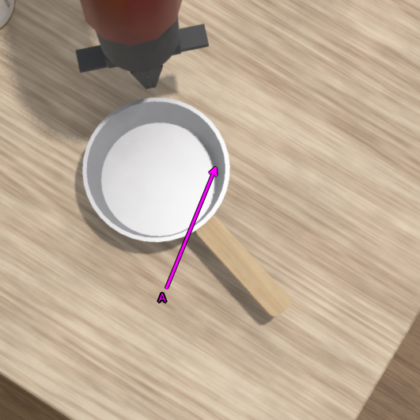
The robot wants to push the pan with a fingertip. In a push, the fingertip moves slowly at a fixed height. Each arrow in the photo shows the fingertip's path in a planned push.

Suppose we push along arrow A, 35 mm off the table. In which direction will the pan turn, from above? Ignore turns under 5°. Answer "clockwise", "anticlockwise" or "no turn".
anticlockwise
